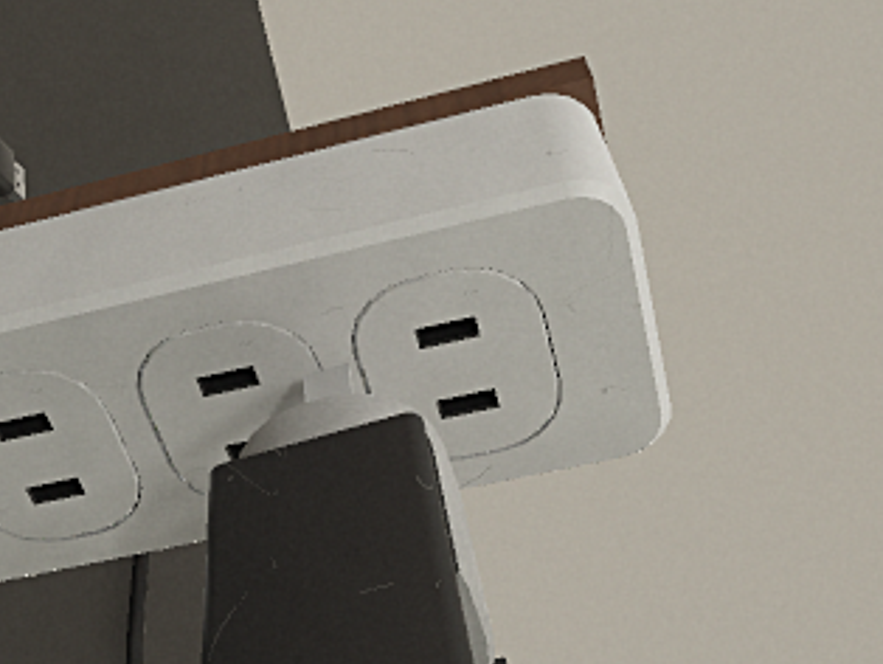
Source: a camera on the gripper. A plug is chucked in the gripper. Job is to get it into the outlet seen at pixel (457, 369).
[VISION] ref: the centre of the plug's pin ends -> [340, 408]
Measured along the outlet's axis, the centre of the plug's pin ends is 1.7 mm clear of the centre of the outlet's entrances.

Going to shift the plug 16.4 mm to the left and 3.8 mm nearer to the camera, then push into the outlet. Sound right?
No. That move goes the wrong way. Tilt the plug's tail end 3 deg to the left and 4 deg further from the camera, pivoting on its tip. Shift the plug 16.4 mm to the right and 3.8 mm nearer to the camera. Then guide it straight in.
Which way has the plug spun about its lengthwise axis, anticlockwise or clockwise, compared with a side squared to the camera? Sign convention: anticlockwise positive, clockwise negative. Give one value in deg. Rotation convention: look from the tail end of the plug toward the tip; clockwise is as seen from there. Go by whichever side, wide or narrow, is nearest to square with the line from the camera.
12
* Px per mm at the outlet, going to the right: 7.4
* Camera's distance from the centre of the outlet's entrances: 17.6 cm
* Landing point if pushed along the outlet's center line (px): [340, 400]
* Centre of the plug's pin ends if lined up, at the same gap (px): [459, 377]
